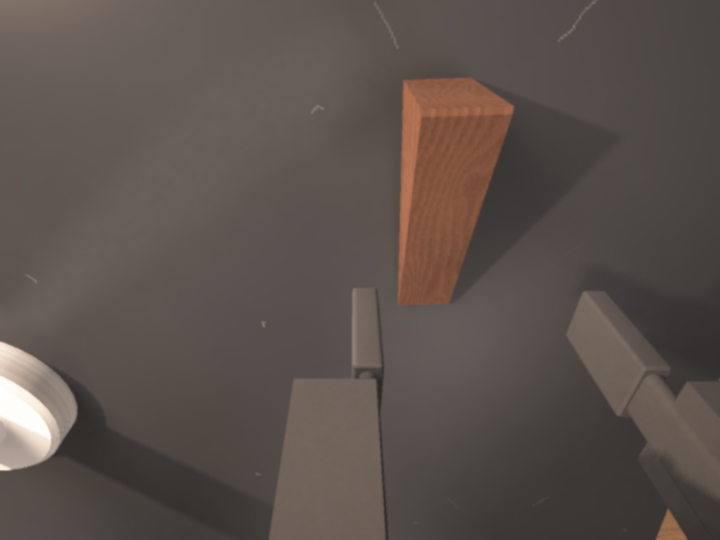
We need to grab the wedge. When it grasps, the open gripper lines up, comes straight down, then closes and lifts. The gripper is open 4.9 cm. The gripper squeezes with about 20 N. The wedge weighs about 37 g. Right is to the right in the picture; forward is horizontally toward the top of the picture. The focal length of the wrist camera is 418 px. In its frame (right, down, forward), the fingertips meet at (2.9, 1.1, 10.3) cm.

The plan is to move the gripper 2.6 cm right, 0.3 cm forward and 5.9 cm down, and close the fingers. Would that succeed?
No

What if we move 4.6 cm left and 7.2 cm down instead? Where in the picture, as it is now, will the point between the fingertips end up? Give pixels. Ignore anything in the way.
(313, 196)

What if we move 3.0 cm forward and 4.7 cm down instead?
(452, 136)

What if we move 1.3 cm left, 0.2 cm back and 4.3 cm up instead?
(457, 487)

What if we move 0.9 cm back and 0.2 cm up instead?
(471, 345)
